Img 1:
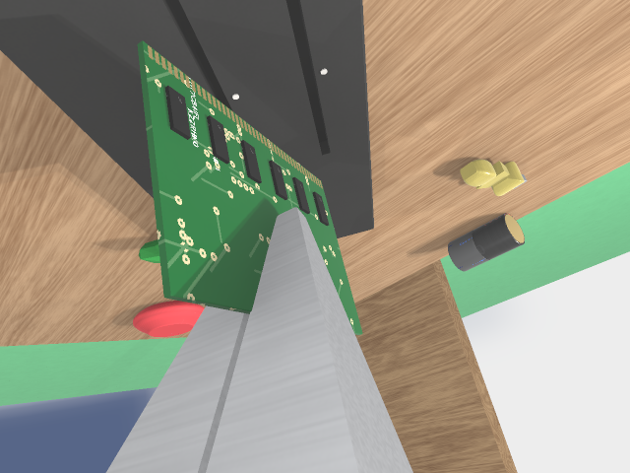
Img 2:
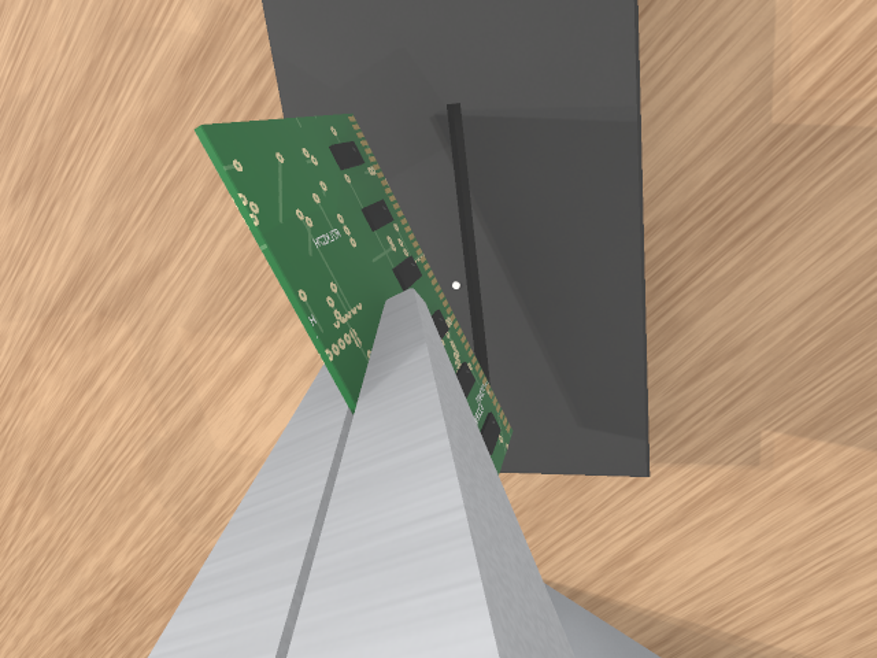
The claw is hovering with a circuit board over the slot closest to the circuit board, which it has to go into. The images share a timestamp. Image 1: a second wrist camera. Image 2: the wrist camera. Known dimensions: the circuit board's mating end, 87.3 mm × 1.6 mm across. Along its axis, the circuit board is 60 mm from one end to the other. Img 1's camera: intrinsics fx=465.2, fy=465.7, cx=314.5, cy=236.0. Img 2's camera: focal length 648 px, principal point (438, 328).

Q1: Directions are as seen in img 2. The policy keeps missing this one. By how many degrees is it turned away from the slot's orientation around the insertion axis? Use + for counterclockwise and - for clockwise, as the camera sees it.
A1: 20°

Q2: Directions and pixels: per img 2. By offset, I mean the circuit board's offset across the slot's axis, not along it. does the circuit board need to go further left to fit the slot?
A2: no

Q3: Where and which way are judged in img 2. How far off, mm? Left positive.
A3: 7.5 mm

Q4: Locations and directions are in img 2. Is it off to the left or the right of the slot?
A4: left

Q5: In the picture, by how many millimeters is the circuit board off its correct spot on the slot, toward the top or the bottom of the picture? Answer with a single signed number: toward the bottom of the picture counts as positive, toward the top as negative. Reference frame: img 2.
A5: -3.1 mm
